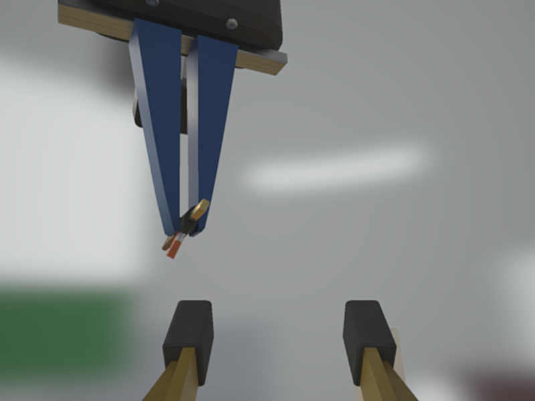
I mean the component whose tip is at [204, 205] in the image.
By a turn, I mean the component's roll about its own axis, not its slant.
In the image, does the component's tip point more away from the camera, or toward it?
Toward

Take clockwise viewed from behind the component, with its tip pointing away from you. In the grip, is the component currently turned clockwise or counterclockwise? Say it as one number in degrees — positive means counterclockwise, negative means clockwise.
26.8

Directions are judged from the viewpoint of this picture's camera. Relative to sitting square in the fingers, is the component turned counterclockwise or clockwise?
Clockwise
